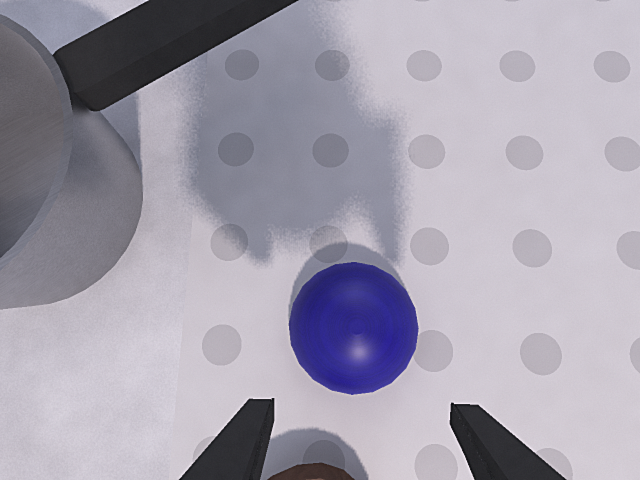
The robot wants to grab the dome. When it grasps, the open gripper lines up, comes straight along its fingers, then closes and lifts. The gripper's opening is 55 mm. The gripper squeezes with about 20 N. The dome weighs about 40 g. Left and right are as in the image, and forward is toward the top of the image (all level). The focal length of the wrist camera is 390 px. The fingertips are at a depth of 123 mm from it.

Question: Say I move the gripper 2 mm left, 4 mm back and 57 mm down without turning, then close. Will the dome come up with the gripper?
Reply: No.

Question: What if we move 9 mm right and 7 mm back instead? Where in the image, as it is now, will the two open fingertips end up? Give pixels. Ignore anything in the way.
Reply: [302, 432] and [480, 437]

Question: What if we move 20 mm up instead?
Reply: [263, 425] and [471, 430]
